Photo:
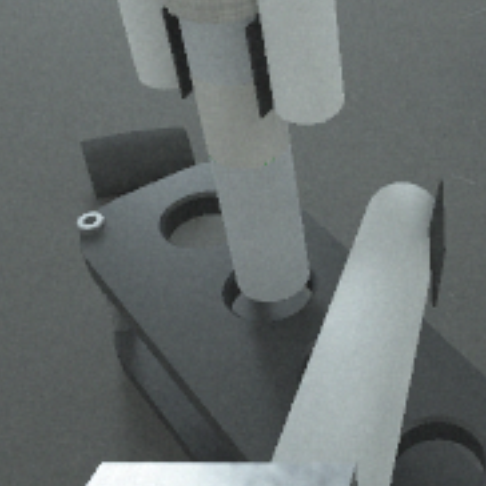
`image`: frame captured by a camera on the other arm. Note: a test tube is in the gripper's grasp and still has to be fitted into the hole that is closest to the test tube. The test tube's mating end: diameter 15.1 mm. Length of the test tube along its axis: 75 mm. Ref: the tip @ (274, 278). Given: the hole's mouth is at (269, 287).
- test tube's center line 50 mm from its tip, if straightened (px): (241, 84)
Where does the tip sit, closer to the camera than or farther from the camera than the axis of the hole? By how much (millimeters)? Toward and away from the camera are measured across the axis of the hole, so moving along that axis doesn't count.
closer, 0.9 mm
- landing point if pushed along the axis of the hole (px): (275, 289)
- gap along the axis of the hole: 3.2 mm
